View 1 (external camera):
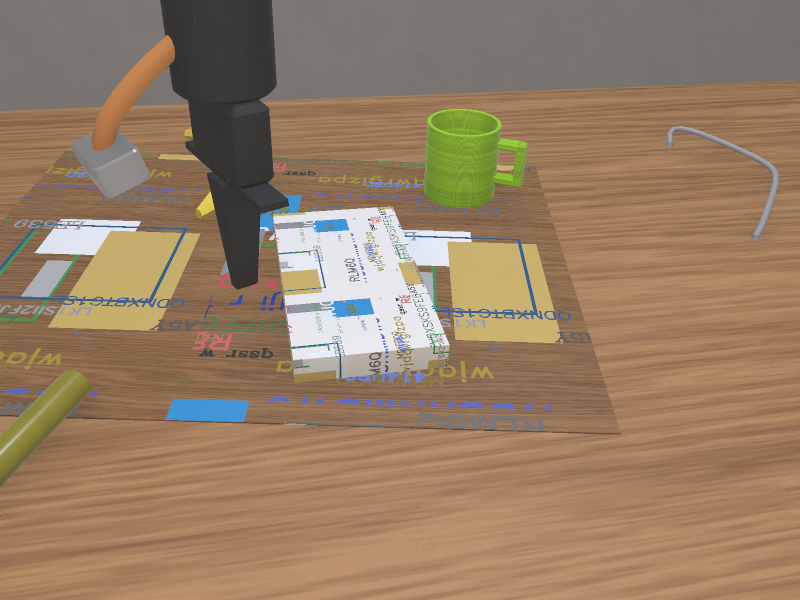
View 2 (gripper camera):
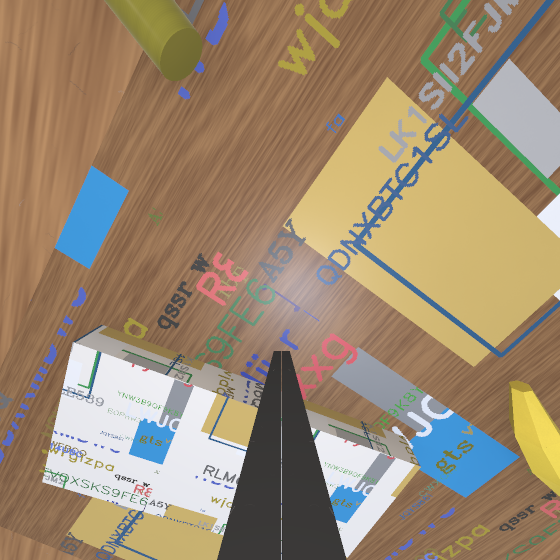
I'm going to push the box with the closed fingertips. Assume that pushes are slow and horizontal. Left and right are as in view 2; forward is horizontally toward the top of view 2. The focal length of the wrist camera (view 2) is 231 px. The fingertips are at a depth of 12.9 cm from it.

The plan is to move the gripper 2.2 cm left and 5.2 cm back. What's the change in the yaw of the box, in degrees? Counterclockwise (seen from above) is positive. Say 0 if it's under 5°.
0
